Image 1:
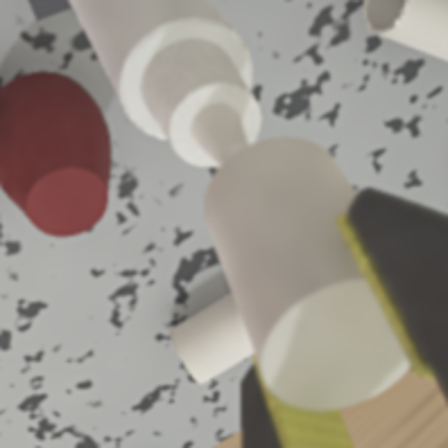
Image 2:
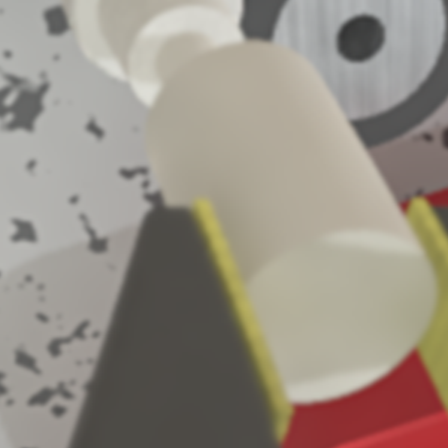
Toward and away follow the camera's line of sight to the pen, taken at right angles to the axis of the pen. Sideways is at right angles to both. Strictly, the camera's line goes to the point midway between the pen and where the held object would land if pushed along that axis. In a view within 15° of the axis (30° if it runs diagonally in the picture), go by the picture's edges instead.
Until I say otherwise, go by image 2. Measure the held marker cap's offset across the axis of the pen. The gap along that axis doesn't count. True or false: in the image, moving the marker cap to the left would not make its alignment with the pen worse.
True
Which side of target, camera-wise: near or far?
Near.
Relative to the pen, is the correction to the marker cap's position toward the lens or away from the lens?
Away from the lens
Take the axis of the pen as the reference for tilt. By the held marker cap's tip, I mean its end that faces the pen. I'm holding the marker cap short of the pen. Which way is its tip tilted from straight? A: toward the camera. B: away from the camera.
A
